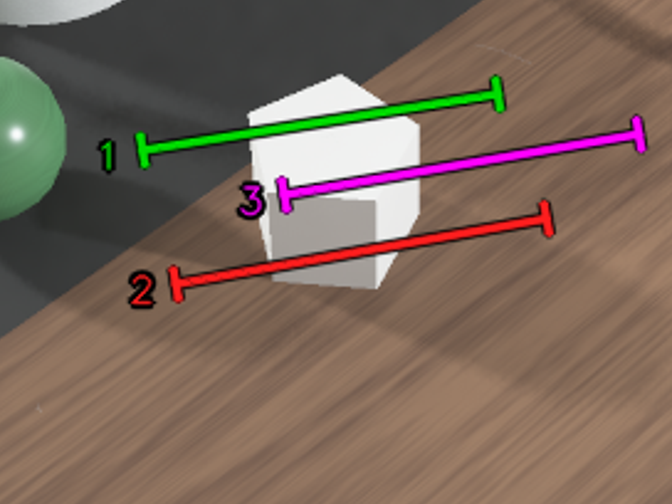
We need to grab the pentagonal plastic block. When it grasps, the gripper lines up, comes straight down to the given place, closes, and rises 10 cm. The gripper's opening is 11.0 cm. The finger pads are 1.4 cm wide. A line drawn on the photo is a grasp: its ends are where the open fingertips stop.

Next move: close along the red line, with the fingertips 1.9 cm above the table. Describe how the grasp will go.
A finger catches its edge, and pushes it aside.
